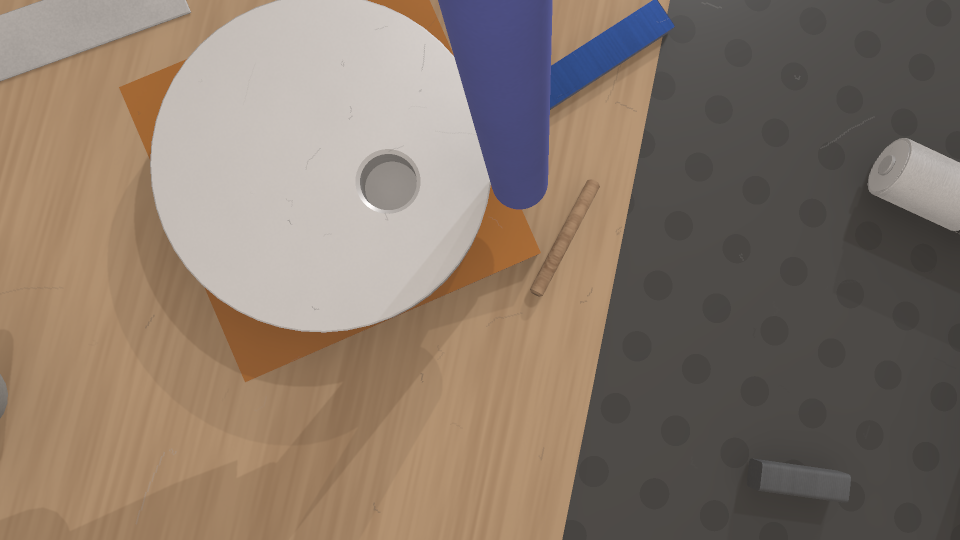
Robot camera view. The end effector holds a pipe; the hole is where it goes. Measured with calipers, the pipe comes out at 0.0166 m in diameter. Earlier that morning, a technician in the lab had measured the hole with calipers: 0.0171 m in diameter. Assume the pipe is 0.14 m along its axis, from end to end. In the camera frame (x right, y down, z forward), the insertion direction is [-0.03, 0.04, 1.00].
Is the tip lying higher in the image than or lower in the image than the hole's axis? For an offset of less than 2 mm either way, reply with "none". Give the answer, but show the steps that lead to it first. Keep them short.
Tip at [519, 181], hole at [388, 181]
Gap along the axis ≈ 6.2 mm
Pushed straight in, it lands at [518, 184]
Its miss has a component of 3.0 px toward the bottom of the picture
Scale that way ≈ 3.31 px/mm
Offset = 3.0 / 3.31 = 0.9 mm
Answer: none
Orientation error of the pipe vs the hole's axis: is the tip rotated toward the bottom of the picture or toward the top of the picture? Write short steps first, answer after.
Tip at [519, 181]
50 mm back along its center line: [512, 129]
If it were straight, that would be at [537, 147]
The difference has a component of 18.5 px toward the top of the picture
At about 4.36 px/mm, that's 18.5 / 4.36 = 4.2 mm
Its rear end leans asin(4.2 / 50) = 5° that way, so its tip points toward the bottom of the picture
Answer: Down
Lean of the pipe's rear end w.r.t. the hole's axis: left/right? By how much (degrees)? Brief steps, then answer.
Tip at [519, 181]
50 mm back along its center line: [512, 129]
If it were straight, that would be at [537, 147]
The difference has a component of 24.6 px left
At about 4.38 px/mm, that's 24.6 / 4.38 = 5.6 mm
Its rear end leans asin(5.6 / 50) = 6° that way, so its tip points right
Answer: Left, 6 degrees
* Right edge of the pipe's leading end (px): [548, 181]
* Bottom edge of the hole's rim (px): [387, 209]
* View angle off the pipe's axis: 14 degrees
